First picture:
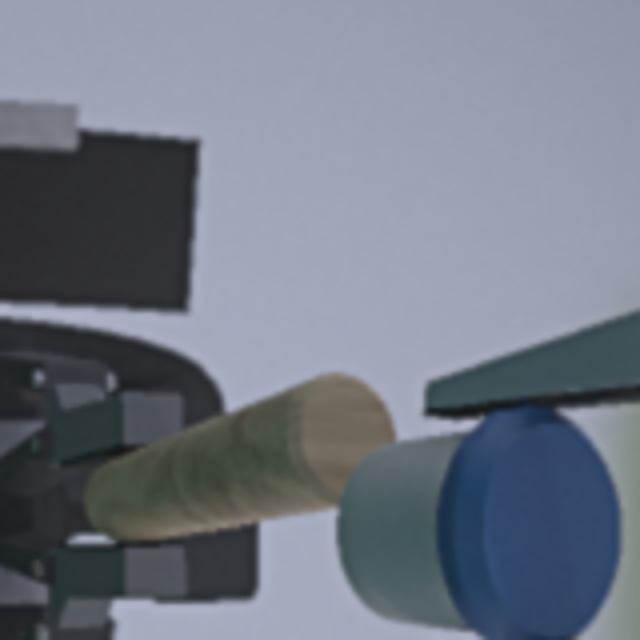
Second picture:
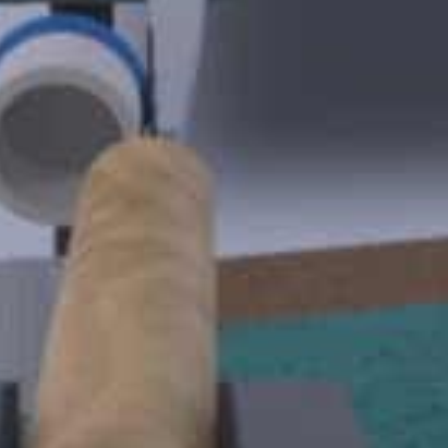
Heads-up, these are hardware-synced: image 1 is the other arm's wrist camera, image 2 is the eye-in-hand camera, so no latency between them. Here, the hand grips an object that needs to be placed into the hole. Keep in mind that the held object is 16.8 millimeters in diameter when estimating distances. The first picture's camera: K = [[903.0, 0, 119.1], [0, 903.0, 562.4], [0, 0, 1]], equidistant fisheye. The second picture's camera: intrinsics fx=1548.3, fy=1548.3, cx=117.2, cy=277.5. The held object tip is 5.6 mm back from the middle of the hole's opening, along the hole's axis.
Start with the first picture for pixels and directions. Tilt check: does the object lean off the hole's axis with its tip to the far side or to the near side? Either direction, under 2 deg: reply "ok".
ok
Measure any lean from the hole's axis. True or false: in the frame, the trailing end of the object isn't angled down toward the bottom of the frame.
False
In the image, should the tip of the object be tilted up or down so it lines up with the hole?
down
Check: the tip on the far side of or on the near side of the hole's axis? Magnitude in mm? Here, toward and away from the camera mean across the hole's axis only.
Near side, 4 mm
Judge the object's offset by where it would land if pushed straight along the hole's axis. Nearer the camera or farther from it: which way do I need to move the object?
Farther from it.
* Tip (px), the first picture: (350, 437)
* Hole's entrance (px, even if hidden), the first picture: (411, 532)
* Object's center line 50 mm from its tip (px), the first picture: (183, 484)
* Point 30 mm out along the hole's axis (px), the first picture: (285, 534)
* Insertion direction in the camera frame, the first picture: [0.34, 0.02, -0.94]
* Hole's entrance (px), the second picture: (57, 147)
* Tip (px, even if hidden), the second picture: (148, 196)
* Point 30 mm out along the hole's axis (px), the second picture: (47, 230)
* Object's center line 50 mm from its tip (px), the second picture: (129, 371)
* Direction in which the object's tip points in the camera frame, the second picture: [0.05, -0.39, 0.92]
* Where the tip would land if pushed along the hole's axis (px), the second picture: (147, 182)
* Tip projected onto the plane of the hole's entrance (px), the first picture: (377, 432)
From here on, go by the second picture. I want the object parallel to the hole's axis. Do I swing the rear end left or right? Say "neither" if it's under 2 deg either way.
Right
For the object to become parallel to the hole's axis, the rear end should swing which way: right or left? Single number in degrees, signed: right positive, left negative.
3.1
